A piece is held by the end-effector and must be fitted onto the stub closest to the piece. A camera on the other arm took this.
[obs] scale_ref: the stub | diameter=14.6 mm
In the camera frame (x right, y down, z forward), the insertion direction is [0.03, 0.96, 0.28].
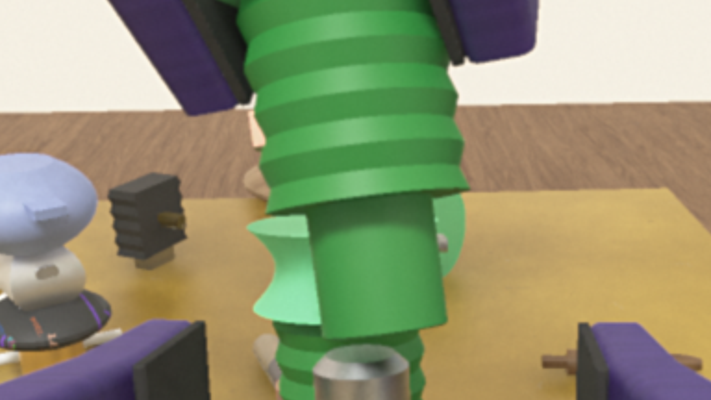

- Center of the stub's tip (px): (360, 353)
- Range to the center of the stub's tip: 15.4 cm
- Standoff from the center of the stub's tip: 4 mm
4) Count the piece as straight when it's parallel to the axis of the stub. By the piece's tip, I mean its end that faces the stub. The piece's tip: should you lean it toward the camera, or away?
away
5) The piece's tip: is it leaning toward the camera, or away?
toward
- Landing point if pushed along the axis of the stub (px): (387, 359)
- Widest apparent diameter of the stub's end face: 69 px
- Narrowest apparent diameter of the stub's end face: 18 px
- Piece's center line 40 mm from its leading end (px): (349, 55)
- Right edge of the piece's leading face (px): (448, 323)
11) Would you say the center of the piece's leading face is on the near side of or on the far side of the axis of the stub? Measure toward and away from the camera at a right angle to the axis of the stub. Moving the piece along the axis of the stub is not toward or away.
Near side
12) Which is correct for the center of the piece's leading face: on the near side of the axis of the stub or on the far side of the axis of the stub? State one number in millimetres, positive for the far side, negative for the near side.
-4
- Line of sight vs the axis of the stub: 75°
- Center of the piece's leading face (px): (386, 331)
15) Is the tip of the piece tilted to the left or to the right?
The tip is tilted to the right.
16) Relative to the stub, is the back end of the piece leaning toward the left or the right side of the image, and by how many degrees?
Toward the left side, 5 degrees
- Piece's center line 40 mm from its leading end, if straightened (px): (373, 47)
